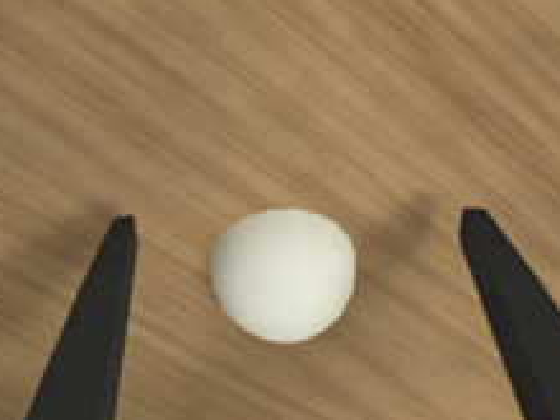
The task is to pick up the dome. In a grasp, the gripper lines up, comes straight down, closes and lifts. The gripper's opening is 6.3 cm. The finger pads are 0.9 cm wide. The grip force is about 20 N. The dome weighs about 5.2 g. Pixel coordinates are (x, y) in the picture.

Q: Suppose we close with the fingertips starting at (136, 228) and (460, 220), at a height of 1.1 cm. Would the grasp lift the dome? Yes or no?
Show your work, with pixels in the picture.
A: Way in: clear.
Between the pads: nothing. They close 0.6 cm to the side of it.
Answer: No
